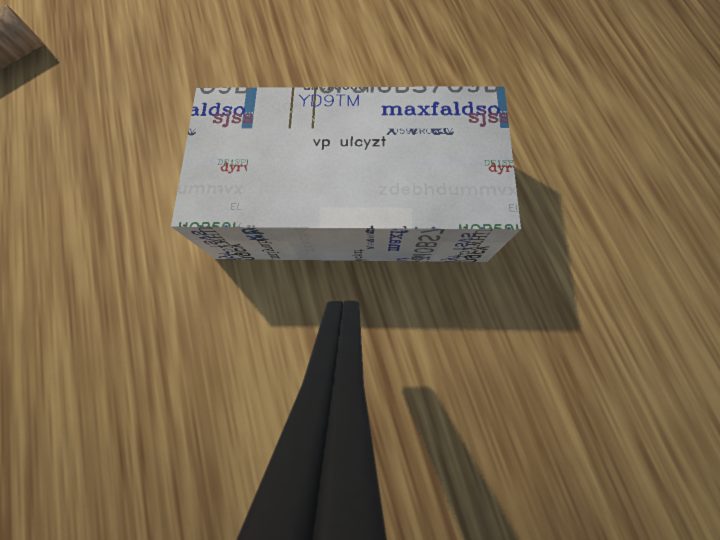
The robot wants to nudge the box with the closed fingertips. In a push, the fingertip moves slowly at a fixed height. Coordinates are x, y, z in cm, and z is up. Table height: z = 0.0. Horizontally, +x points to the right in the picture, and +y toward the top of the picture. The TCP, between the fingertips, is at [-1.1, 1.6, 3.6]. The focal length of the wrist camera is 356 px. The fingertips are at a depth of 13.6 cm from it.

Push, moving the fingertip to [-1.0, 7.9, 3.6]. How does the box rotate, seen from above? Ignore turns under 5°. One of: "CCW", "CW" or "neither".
neither
